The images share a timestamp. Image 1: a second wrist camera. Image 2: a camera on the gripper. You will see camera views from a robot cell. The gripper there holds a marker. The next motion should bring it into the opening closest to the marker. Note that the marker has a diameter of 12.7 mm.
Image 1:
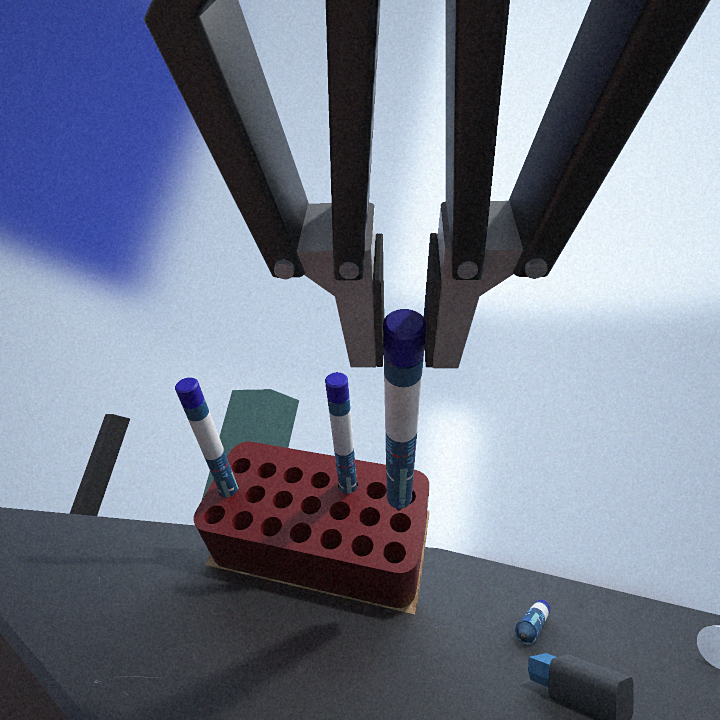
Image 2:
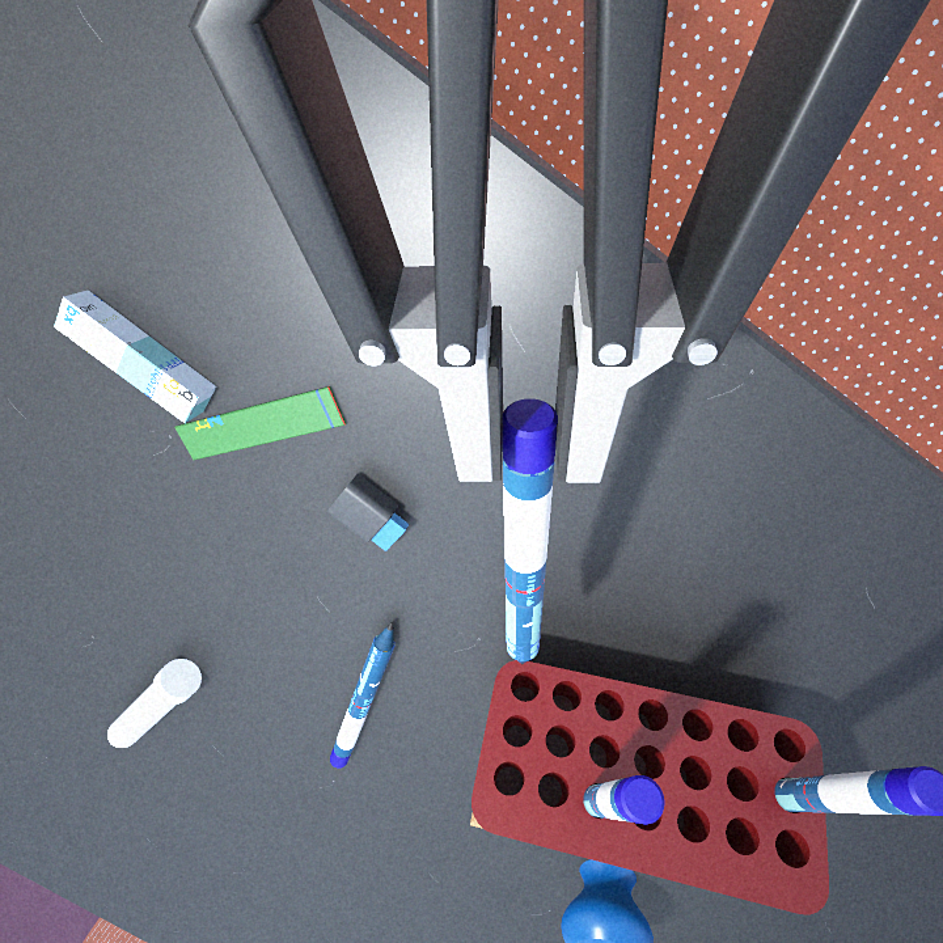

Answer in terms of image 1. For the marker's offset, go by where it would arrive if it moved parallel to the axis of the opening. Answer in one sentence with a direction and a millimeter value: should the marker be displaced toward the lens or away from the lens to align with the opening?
It should be displaced 1.1 mm away from the lens.
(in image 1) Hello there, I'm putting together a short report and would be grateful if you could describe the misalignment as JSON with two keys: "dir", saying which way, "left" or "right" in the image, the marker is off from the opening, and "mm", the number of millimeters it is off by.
{"dir": "right", "mm": 2.1}
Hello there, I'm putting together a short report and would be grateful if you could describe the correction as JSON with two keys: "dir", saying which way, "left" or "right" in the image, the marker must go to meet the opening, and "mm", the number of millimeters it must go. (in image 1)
{"dir": "left", "mm": 2.1}
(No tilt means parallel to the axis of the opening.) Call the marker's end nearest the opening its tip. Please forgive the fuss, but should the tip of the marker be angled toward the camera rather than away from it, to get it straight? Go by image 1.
Yes
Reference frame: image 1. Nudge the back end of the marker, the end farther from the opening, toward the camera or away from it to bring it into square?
Away from it
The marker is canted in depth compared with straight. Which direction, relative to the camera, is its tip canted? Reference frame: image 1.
Away from the camera
